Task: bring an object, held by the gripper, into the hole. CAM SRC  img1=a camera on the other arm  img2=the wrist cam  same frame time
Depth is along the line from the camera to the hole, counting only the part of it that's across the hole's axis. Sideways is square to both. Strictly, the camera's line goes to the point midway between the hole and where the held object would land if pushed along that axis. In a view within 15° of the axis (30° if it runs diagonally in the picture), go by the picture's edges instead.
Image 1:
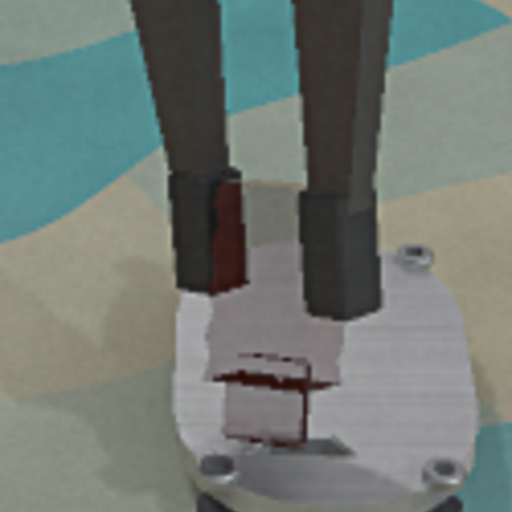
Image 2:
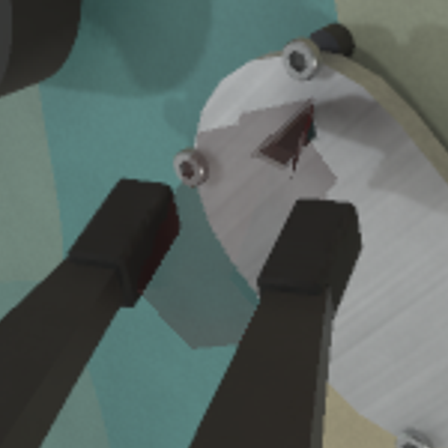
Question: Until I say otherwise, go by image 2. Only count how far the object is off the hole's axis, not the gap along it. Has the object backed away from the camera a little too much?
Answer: No
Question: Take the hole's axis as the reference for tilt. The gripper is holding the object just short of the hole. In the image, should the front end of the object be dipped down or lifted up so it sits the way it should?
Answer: down
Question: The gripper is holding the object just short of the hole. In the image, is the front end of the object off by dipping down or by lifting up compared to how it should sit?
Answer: up
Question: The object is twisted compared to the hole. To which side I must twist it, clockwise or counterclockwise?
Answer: Counterclockwise
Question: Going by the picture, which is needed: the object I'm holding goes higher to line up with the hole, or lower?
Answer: lower
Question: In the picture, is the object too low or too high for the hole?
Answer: It's too high in the picture.
